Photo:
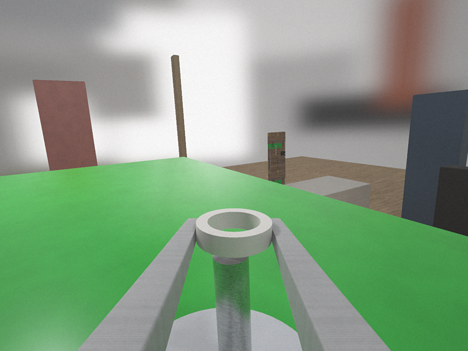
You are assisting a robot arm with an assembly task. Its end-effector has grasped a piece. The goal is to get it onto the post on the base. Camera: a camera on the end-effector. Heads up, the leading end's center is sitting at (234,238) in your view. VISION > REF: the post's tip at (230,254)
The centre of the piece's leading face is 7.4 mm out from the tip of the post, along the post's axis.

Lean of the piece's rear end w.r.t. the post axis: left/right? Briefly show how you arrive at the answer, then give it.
Leading end at (234,238)
10 mm back along its center line: (234,217)
If it were straight, that would be at (233,217)
The difference has a component of 1.0 px right
At about 2.31 px/mm, that's 1.0 / 2.31 = 0.4 mm
Its rear end leans asin(0.4 / 10) = 2° that way, so its leading end points left
=> Right

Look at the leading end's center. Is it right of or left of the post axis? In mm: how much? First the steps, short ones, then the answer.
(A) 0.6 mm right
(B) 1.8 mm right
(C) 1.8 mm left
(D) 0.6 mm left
Leading end at (234,238), post at (230,254)
Gap along the axis ≈ 7.4 mm
Pushed straight on, it lands at (234,254)
Its miss has a component of 4.1 px right
Scale that way ≈ 2.25 px/mm
Offset = 4.1 / 2.25 = 1.8 mm
=> B
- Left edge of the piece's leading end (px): (196,239)
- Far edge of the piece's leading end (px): (233,224)
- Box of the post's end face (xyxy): [212, 246, 248, 264]
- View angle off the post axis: 61°
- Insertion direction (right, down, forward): [0.04, 0.98, 0.20]
